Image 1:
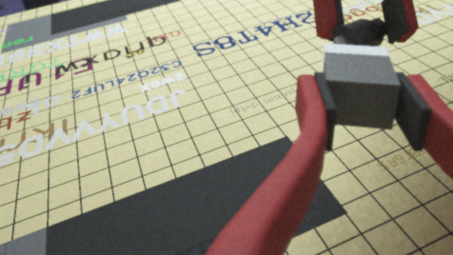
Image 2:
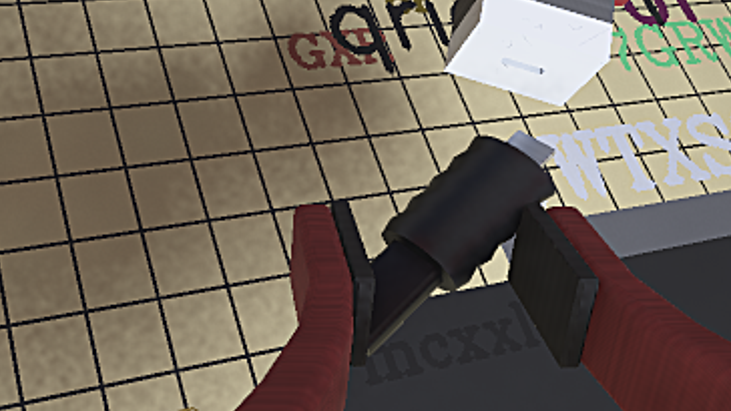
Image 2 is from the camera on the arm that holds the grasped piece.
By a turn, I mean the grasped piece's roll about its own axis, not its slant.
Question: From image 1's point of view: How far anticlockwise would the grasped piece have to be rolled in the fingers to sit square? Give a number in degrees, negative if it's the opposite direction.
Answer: 25
